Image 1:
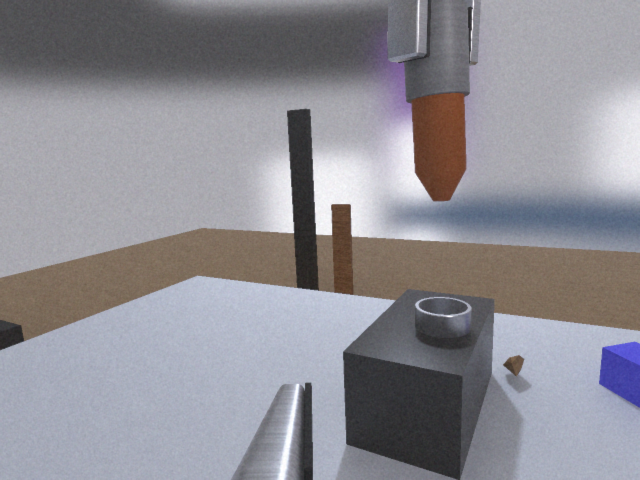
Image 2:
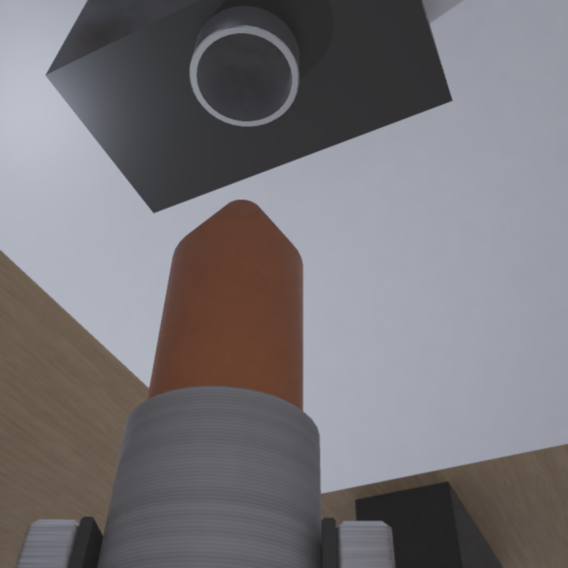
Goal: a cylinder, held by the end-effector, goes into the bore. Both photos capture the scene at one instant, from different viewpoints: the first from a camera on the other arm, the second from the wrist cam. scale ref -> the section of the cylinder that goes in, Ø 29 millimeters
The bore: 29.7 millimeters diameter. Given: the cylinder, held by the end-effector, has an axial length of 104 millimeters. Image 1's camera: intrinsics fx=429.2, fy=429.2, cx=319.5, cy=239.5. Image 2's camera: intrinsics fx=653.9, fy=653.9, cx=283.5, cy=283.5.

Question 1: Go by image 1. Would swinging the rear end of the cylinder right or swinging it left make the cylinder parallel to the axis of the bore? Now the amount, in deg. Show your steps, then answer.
Tip at (441, 200)
50 mm back along its center line: (437, 112)
If it were straight, that would be at (442, 112)
The difference has a component of 4.6 px left
At about 1.84 px/mm, that's 4.6 / 1.84 = 2.5 mm
Its rear end leans asin(2.5 / 50) = 3° that way, so its tip points right
Answer: 3 deg right

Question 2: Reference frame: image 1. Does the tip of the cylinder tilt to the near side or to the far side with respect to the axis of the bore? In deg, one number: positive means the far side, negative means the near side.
-2

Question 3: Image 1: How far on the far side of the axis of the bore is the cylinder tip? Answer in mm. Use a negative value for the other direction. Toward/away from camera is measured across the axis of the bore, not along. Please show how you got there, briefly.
Image 1: tip at (441, 200), bore at (442, 305)
Image 2: tip at (242, 214), bore at (244, 79)
Let g be the gap along the axis, d the offset away from image 1's camera, and s the offset to the right in image 1
s ≈ -1.6 mm
In image 1 it looks 60.9 mm out along the axis: 0.94 g + 0.35 d = 60.9
In image 2 it looks 3.8 mm across the axis (right is positive): -0.67 d - 0.74 s = 3.8
Solving: g = 66.2 mm, d = -3.9 mm
Answer: -3.9
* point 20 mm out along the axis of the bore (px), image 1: (443, 275)
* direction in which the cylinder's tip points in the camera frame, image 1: [0.08, 0.98, 0.15]
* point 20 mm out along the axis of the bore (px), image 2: (239, 114)
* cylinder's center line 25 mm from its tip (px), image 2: (235, 295)
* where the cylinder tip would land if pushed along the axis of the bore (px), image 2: (257, 76)
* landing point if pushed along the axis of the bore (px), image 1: (440, 308)

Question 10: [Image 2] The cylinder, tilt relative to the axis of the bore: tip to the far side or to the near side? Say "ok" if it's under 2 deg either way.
near side

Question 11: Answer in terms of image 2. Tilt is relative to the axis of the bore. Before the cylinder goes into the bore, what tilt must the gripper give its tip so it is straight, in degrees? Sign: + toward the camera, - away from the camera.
-3°

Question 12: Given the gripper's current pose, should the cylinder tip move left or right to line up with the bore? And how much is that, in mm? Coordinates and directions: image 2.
3.8 mm left

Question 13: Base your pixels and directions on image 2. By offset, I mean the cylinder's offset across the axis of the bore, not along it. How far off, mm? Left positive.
-3.8 mm
